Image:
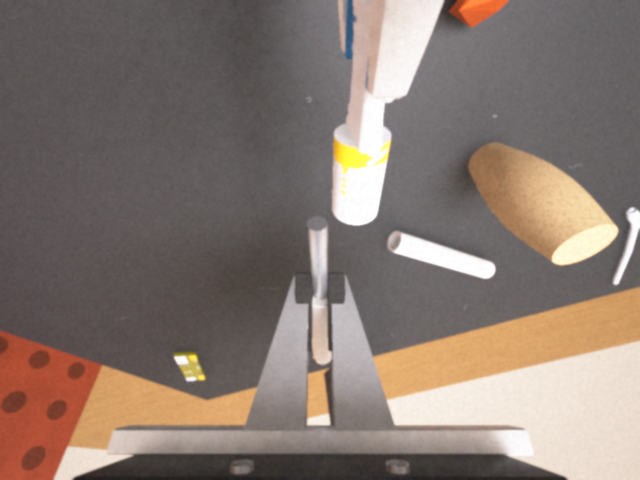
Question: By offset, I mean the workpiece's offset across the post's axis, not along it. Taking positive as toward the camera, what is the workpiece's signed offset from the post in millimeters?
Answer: -2.8 mm
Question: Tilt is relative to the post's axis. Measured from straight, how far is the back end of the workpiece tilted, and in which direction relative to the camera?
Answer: 3°, away from the camera
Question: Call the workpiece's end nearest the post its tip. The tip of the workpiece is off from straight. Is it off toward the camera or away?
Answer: toward
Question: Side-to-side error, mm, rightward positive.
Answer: 9.6 mm
